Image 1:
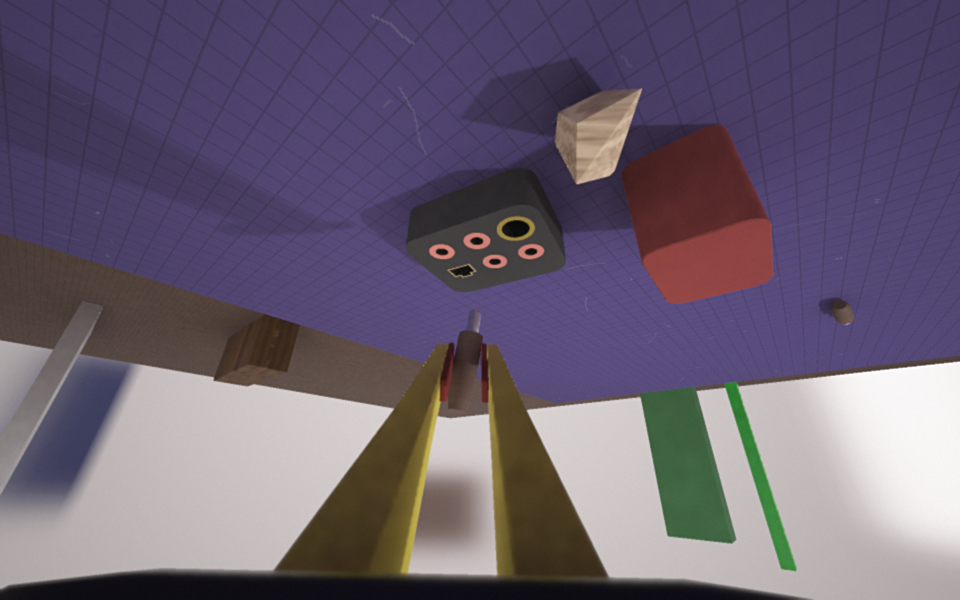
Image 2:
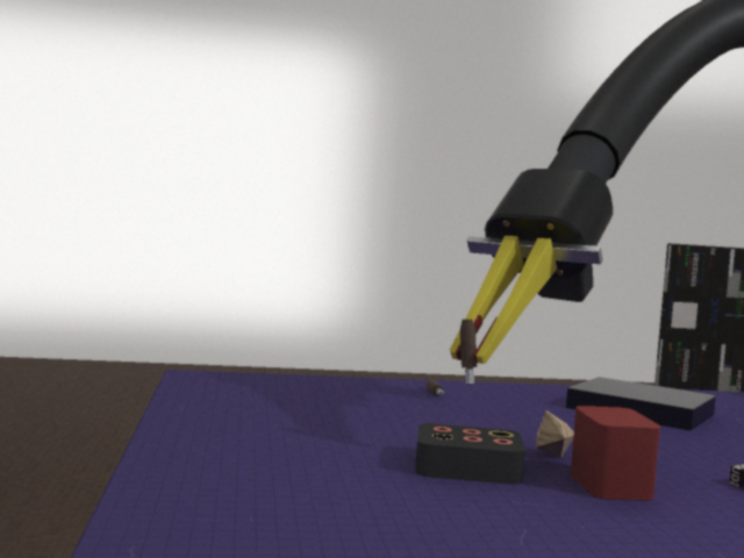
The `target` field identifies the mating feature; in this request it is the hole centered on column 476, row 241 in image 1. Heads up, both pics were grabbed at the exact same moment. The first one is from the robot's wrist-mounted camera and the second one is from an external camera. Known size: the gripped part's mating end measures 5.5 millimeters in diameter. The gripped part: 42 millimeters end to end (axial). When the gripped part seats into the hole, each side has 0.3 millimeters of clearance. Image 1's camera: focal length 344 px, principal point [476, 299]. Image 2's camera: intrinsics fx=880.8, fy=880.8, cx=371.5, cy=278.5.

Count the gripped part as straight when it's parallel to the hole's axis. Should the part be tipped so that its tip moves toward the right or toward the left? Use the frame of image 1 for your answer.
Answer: Its tip should move toward the left.
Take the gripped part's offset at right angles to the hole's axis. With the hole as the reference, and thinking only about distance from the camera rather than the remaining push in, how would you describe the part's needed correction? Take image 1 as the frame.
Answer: Closer to the camera
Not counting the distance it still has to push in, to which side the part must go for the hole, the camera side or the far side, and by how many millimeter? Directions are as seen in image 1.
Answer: To the camera side, 8 mm.
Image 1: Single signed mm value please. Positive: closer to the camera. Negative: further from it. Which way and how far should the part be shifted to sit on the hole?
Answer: 8
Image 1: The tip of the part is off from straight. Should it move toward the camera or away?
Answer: toward
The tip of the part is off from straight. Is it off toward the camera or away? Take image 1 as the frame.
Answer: away
